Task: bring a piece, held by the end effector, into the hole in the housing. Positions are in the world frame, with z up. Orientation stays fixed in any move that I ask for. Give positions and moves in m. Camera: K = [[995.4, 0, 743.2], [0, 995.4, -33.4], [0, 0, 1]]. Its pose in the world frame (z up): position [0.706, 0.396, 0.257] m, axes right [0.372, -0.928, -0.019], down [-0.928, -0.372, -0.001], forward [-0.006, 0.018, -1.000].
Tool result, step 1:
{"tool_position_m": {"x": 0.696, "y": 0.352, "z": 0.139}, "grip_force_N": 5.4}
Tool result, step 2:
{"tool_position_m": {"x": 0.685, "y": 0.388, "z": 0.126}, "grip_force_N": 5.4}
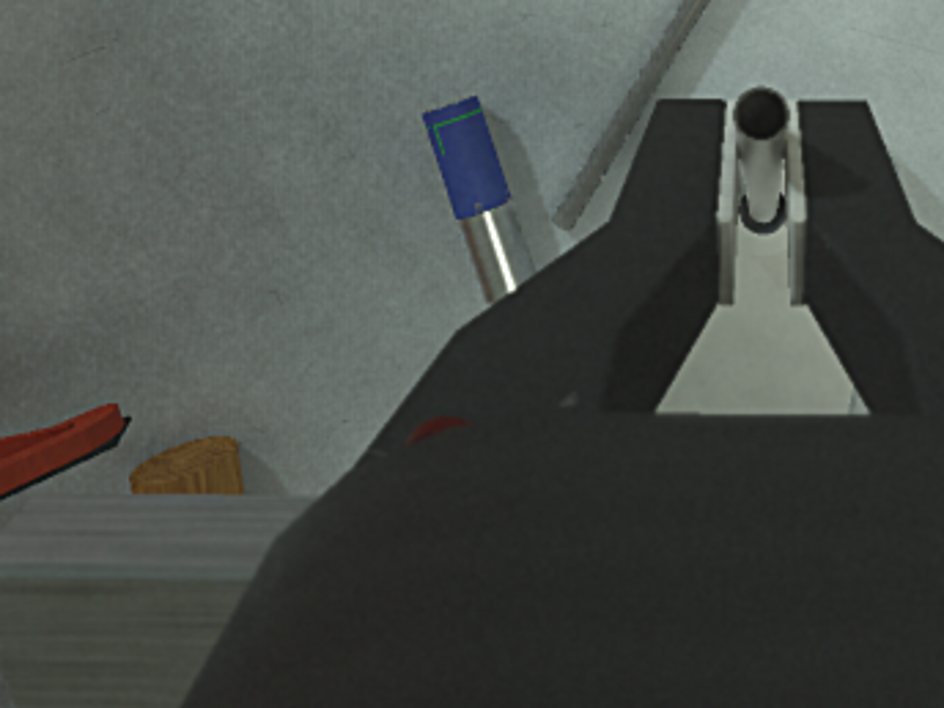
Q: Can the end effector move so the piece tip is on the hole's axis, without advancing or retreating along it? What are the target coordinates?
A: {"x": 0.683, "y": 0.387, "z": 0.126}

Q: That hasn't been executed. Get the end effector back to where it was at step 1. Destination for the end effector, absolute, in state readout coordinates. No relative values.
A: {"x": 0.696, "y": 0.352, "z": 0.139}
